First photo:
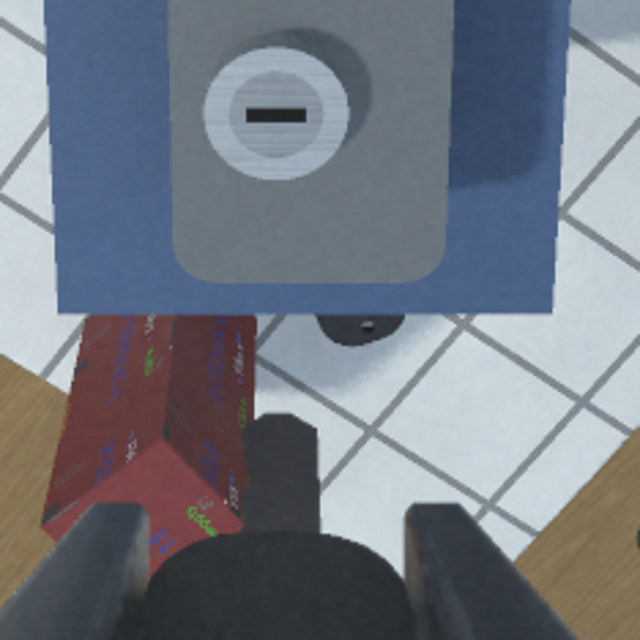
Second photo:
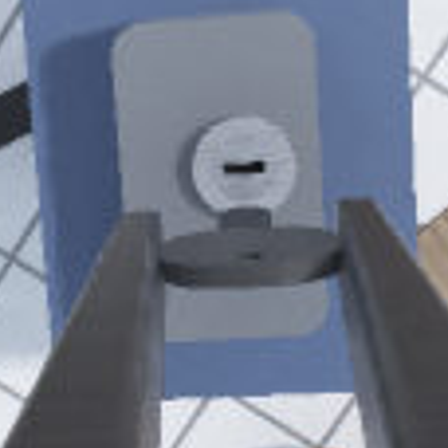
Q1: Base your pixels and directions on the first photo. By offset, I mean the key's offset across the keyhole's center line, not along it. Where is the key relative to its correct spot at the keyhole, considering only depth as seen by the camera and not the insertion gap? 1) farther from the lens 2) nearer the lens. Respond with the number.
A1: 1
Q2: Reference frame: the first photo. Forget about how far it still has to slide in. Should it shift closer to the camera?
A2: Yes
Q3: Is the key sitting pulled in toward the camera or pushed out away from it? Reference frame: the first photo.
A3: Pushed out away from the camera, 4 mm.
